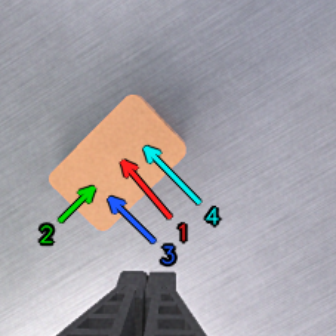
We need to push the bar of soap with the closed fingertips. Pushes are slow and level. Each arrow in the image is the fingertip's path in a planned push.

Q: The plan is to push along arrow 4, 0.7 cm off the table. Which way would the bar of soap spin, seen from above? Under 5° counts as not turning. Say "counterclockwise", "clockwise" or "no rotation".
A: counterclockwise
